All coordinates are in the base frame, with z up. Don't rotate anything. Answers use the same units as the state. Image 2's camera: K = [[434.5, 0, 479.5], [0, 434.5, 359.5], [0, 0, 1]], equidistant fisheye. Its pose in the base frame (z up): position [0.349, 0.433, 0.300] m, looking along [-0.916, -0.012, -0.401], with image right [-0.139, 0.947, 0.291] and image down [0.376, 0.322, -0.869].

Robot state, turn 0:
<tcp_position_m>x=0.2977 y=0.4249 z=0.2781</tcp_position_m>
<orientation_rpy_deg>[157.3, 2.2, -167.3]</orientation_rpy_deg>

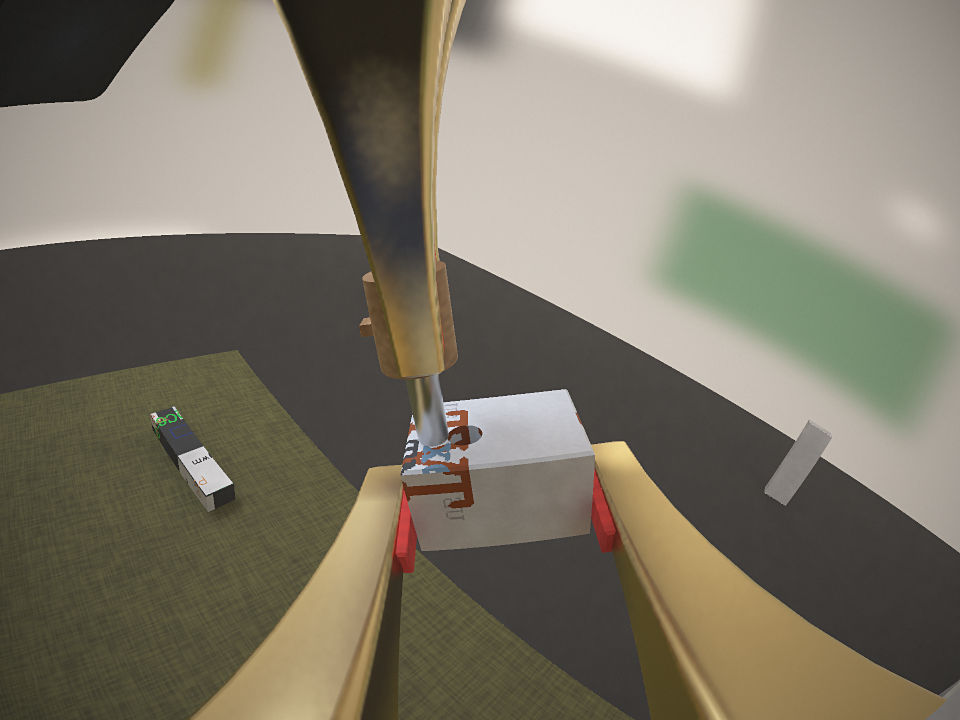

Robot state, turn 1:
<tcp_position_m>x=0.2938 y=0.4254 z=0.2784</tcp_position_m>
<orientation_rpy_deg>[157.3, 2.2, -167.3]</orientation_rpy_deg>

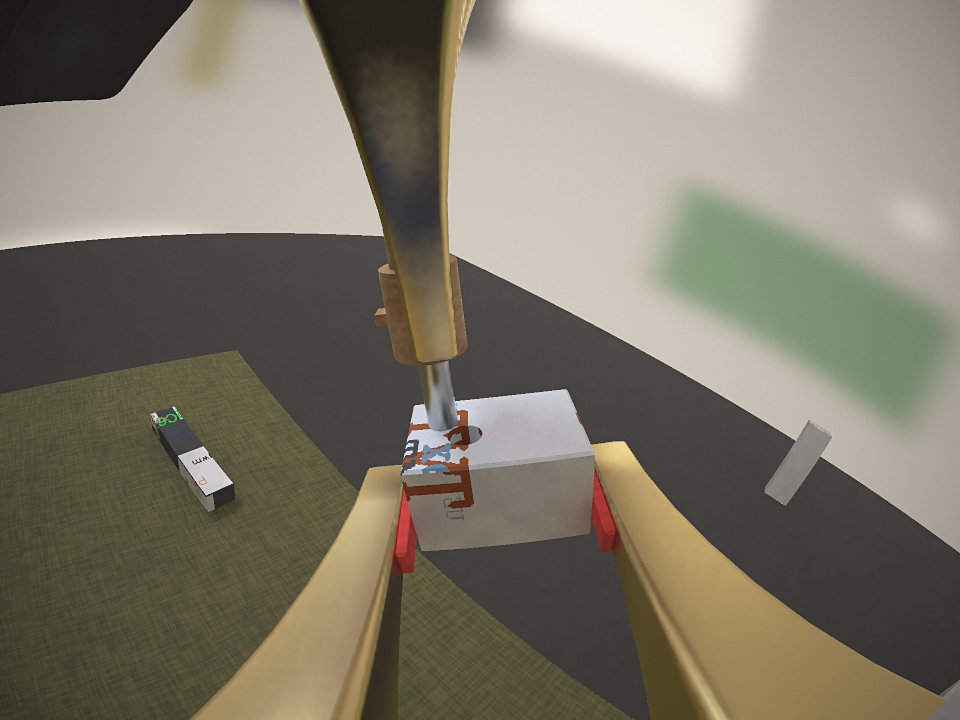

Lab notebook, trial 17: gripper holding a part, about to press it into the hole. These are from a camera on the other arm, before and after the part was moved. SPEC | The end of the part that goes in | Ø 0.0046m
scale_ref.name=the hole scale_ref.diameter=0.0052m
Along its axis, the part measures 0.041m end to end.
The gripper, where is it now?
x=0.2938 y=0.4254 z=0.2784
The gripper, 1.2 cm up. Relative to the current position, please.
x=0.0000 y=0.0000 z=0.0120
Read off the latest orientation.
[157.3, 2.2, -167.3]
